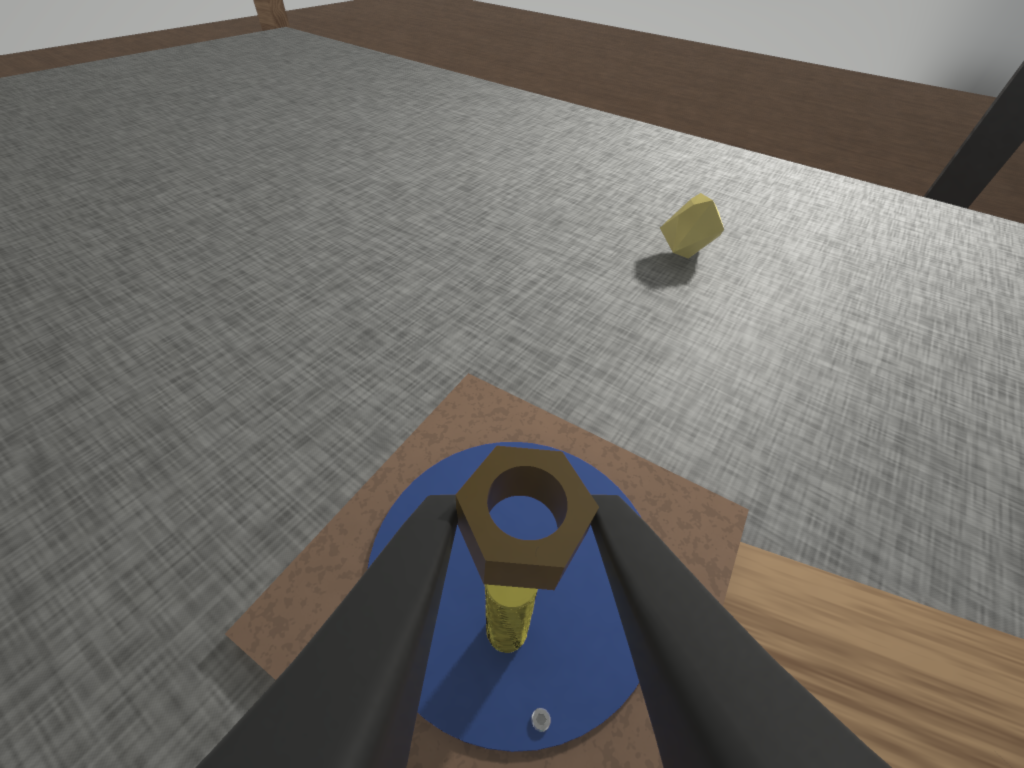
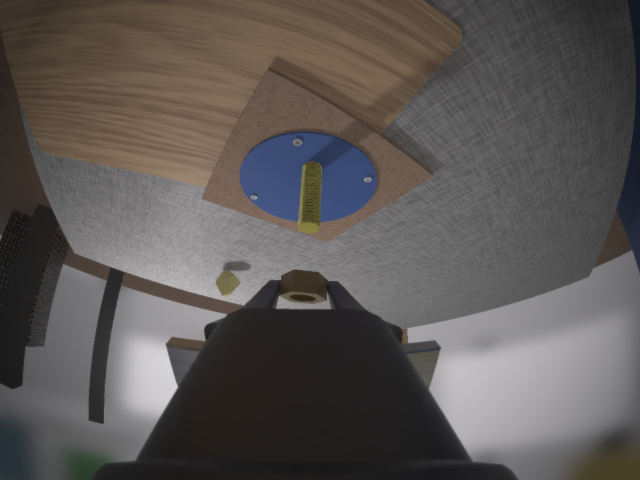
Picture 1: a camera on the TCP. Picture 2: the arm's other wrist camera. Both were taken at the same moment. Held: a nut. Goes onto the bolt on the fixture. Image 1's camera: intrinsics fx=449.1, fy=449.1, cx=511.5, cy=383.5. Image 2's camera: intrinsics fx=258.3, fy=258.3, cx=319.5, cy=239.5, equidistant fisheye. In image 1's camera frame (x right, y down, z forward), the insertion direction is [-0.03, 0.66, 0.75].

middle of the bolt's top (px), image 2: [308, 228]
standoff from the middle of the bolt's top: 35.9 mm
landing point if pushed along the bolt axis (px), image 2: [307, 227]
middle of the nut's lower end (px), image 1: [521, 528]

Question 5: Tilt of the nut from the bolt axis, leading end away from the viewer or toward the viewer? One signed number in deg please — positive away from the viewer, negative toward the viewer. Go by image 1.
-0.5
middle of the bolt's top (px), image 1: [511, 580]
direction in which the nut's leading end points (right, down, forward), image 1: [-0.07, 0.66, 0.74]
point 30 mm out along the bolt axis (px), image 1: [516, 537]

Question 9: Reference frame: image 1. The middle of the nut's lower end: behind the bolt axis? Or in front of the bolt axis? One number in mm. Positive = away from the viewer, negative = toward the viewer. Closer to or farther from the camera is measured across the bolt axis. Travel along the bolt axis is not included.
-0.2
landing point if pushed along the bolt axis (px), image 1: [515, 581]
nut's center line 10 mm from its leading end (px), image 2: [303, 292]
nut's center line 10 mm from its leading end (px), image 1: [525, 508]
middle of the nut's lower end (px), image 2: [304, 277]
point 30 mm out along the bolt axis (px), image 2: [306, 268]

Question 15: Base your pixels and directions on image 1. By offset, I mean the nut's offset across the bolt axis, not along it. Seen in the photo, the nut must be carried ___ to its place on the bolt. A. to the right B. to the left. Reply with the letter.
B

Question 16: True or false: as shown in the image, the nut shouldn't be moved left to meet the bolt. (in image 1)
False
